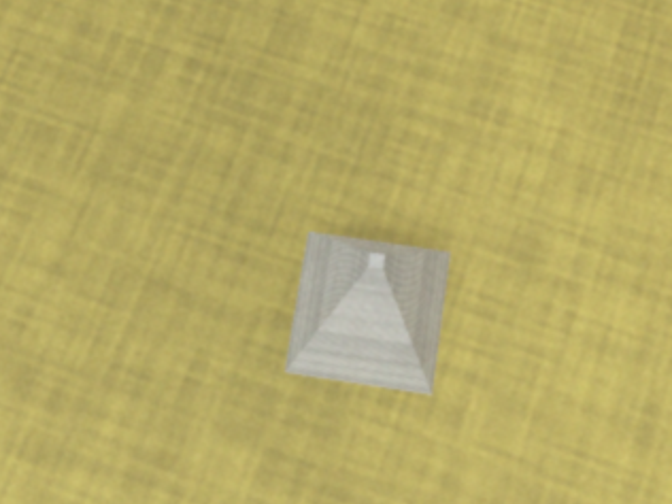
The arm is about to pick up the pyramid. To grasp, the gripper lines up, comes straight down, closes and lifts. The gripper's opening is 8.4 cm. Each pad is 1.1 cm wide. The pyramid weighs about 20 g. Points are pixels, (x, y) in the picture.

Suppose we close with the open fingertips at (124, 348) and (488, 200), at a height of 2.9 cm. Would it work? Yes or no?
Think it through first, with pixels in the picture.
Way in: clear.
The fingers overlap it by 1.7 cm from their tips.
They meet a corner or a slope.
That's too steep for friction to hold.
Answer: No
